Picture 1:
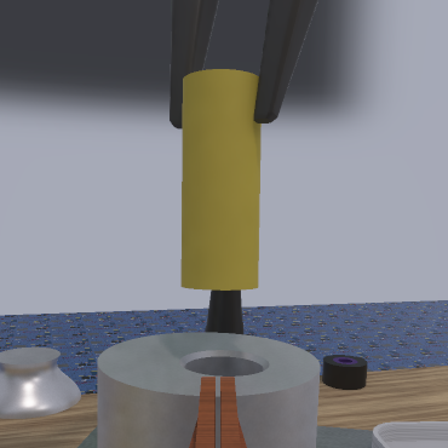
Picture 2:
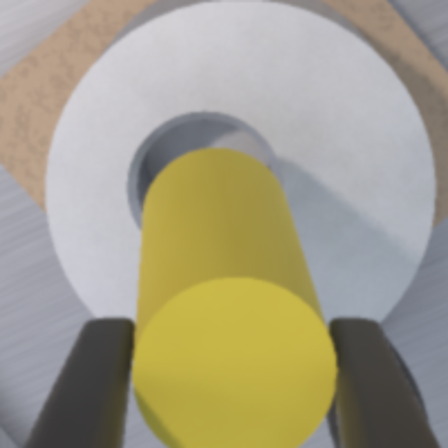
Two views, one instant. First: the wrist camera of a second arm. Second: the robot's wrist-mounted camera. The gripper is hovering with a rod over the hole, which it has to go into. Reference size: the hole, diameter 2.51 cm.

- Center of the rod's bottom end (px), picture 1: (219, 286)
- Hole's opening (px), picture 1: (224, 362)
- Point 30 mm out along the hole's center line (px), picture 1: (227, 268)
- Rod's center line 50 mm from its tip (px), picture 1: (221, 124)
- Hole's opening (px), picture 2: (205, 188)
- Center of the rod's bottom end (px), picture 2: (215, 218)
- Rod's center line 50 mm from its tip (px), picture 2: (229, 334)
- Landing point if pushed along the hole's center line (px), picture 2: (217, 185)
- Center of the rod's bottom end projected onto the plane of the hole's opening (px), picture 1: (217, 361)
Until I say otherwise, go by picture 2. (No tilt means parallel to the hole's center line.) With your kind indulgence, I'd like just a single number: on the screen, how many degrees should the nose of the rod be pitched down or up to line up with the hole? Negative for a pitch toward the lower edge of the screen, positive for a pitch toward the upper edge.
-3°
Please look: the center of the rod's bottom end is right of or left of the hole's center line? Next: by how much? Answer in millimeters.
Right, 2.3 mm
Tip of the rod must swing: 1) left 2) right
2
